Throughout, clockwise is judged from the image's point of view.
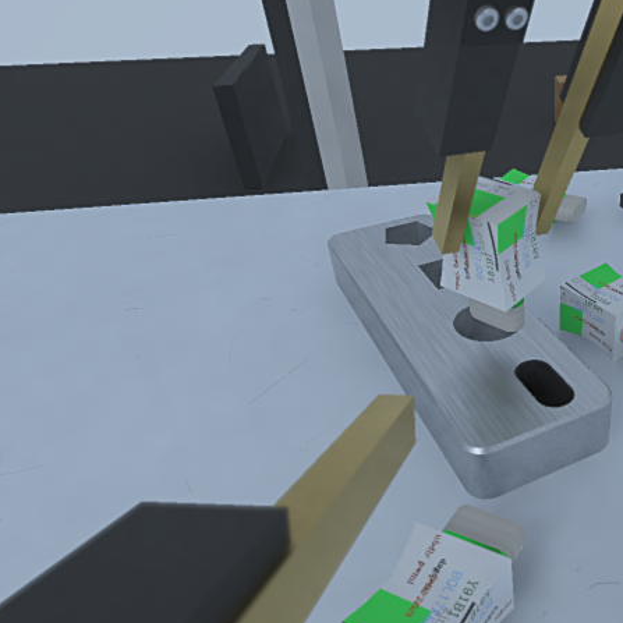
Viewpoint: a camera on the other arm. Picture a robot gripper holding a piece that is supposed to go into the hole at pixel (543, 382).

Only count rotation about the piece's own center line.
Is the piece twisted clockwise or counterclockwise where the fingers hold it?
Counterclockwise
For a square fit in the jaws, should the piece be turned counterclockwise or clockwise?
Clockwise
